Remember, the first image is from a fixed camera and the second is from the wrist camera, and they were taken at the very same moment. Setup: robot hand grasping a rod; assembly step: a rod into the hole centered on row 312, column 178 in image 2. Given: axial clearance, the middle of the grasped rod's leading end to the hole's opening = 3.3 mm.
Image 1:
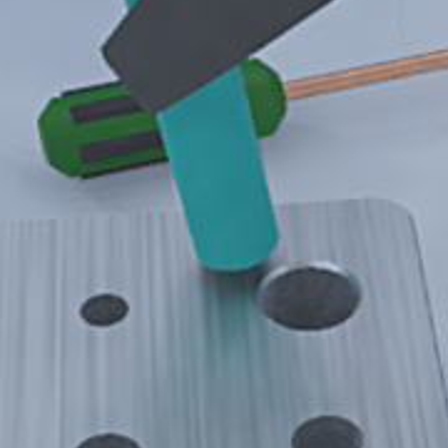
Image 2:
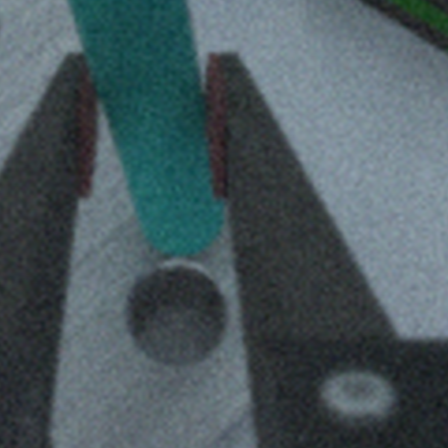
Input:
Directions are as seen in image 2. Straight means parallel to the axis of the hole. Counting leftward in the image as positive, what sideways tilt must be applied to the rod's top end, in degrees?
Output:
-5°

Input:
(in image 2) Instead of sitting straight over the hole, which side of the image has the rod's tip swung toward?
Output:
Right

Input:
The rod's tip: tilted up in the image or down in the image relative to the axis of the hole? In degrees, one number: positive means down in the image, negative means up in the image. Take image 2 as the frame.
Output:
6

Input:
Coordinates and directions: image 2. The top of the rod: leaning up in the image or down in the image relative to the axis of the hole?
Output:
Up

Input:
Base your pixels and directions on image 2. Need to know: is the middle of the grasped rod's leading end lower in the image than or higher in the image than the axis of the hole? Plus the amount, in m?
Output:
0.0137 m higher

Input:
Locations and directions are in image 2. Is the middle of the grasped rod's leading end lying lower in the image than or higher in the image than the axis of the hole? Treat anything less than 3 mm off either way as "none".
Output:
Higher
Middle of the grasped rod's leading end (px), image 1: (237, 241)
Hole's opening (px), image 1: (309, 295)
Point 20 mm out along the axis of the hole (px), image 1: (306, 190)
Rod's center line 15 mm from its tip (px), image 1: (217, 164)
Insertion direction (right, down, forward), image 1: [-0.06, 0.74, 0.68]
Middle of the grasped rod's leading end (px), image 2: (181, 215)
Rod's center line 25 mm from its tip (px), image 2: (163, 142)
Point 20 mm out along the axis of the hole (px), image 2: (177, 280)
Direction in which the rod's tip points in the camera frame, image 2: [0.12, 0.53, 0.84]
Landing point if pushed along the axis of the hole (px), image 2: (182, 221)
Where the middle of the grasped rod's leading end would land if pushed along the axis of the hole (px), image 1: (238, 257)

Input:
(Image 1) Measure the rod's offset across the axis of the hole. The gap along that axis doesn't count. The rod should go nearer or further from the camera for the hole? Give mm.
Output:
Nearer, 9.1 mm.

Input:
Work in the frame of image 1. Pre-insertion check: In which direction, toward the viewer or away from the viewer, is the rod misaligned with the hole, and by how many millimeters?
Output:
Away from the viewer, 9.1 mm
